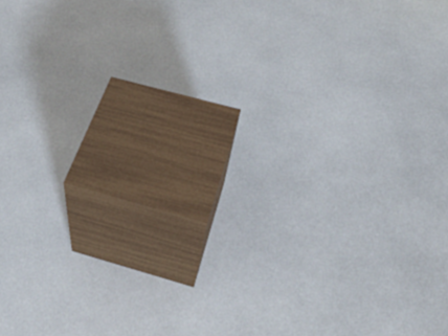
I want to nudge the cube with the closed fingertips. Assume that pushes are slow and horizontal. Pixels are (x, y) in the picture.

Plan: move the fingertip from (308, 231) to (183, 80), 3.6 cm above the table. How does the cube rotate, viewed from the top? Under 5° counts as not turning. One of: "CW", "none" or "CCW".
CCW

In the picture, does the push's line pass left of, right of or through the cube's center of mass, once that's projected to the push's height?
Right of it

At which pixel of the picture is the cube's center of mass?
(152, 183)

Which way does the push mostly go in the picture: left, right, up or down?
up
